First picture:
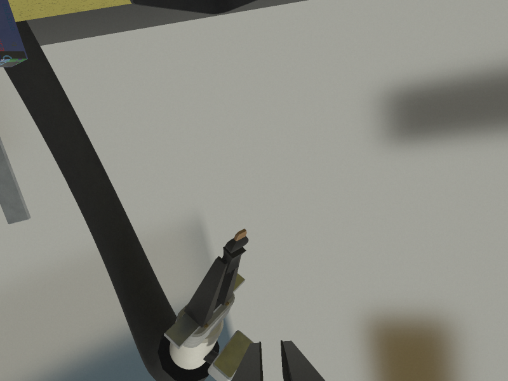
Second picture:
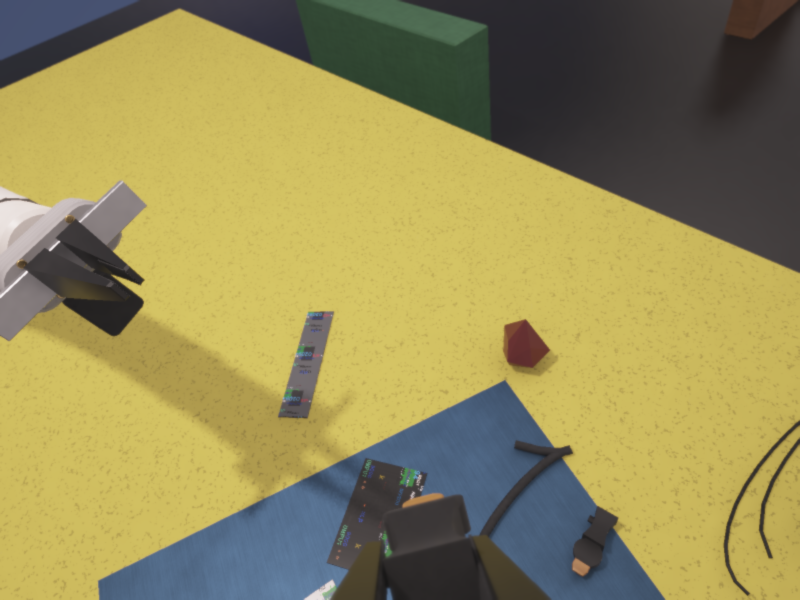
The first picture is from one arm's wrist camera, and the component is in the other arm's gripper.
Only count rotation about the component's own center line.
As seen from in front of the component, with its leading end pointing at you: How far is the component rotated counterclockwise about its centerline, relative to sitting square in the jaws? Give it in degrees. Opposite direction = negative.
-11
